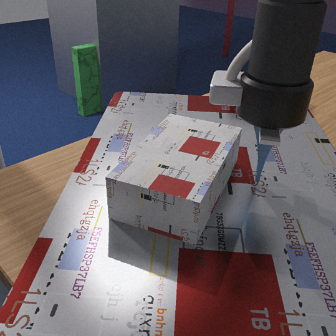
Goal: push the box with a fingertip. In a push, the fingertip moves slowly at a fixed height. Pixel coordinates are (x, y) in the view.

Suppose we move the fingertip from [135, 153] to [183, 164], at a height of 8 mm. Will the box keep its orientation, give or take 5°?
No.
